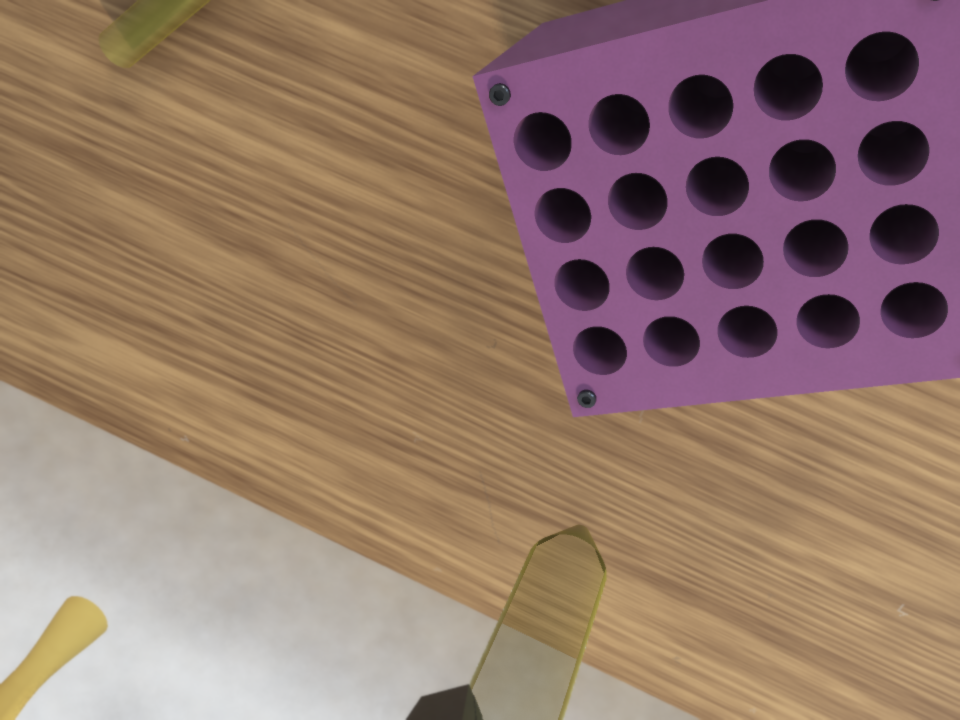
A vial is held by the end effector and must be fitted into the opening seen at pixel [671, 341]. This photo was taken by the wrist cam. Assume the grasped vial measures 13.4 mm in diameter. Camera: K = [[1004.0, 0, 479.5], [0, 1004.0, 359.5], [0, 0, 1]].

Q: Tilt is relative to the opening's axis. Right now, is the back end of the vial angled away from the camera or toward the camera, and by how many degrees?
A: Toward the camera, 8 degrees
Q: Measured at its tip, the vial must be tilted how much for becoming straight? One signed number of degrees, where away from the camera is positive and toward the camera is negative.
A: -8°
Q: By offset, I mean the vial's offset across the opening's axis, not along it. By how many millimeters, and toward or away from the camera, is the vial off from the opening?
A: 7 mm toward the camera.
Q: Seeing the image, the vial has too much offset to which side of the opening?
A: The left
